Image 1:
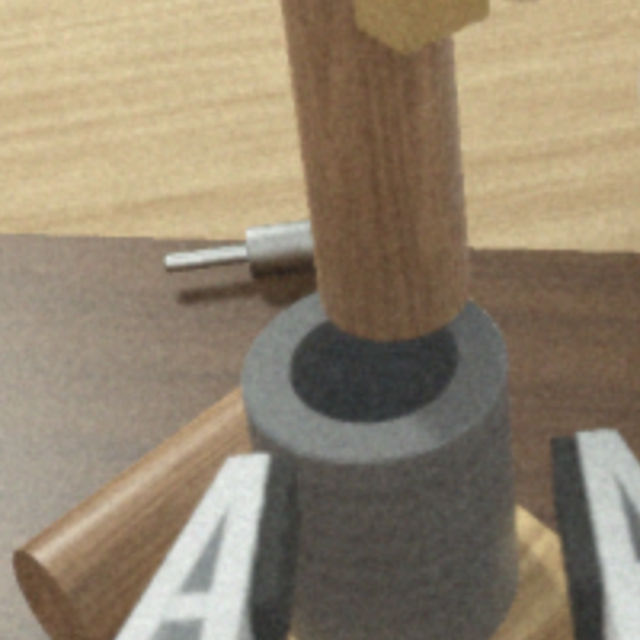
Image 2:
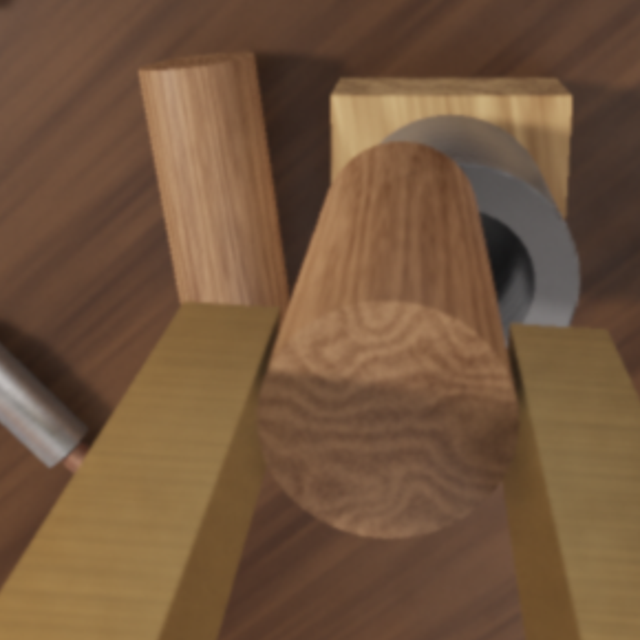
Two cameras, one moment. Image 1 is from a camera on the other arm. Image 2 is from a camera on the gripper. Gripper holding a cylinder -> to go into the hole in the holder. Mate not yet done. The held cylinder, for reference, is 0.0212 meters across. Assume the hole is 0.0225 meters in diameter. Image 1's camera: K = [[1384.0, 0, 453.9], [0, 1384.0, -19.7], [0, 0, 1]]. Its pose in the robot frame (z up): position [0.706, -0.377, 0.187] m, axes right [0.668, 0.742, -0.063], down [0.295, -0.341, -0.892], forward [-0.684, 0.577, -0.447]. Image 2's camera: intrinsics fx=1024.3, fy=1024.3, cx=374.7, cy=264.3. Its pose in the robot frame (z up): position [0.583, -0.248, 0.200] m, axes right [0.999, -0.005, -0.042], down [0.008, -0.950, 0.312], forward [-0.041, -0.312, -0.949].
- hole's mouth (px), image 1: [373, 361]
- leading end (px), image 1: [395, 289]
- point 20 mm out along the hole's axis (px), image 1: [359, 238]
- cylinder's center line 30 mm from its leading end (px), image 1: [376, 106]
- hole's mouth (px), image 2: [456, 284]
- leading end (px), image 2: [401, 216]
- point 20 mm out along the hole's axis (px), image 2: [461, 338]
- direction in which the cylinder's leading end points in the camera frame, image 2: [0.04, -0.31, 0.95]
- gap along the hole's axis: 0.1 cm
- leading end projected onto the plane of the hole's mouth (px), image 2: [401, 213]
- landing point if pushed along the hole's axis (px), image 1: [396, 296]
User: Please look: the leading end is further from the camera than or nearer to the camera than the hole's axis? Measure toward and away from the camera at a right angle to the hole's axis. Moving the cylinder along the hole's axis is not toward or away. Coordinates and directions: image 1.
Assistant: further
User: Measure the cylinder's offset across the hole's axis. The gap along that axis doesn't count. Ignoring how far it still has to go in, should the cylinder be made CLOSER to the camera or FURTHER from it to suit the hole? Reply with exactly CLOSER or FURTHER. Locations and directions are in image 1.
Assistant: CLOSER
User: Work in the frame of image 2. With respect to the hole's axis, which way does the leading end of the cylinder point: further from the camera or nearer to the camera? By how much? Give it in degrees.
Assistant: 0°
